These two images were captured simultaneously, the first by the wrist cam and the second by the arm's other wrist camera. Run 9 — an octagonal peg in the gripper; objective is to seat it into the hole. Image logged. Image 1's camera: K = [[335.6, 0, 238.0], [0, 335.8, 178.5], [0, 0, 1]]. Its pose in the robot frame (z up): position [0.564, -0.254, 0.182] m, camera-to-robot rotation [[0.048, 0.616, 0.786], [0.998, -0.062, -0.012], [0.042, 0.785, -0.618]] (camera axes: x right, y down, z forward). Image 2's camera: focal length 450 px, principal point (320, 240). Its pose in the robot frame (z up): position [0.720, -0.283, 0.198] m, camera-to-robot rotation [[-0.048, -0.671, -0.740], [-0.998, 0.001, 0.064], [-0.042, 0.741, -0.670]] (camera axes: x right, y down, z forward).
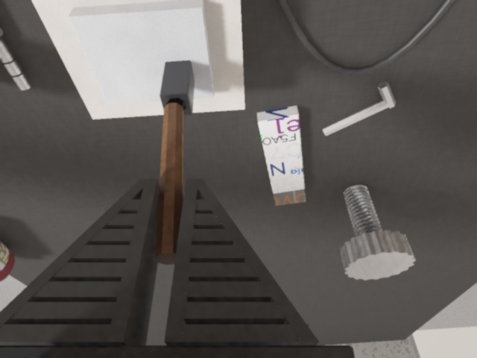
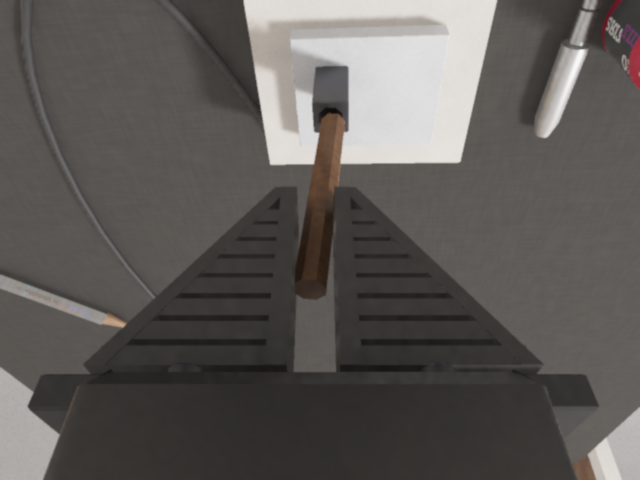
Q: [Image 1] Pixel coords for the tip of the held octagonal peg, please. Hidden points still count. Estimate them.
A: (173, 110)
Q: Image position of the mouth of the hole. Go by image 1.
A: (176, 105)
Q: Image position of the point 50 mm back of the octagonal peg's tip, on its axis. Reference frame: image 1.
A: (170, 226)
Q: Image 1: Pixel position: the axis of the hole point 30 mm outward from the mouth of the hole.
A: (169, 165)
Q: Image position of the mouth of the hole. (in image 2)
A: (330, 117)
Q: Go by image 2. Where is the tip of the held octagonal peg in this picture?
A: (333, 124)
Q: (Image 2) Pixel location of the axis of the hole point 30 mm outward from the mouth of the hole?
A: (327, 184)
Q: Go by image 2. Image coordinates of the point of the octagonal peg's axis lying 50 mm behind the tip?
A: (314, 253)
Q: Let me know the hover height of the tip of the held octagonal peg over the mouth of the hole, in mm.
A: 3.0 mm
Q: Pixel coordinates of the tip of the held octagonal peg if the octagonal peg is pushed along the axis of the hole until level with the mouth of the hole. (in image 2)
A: (333, 118)
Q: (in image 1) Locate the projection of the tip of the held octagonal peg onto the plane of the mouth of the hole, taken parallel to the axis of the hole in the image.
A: (174, 105)
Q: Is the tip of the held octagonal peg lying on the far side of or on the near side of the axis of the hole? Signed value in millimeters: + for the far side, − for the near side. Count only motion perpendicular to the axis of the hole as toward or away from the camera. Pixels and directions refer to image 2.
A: 0.1
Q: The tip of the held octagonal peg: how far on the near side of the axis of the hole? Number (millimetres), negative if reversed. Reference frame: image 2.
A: -0.1
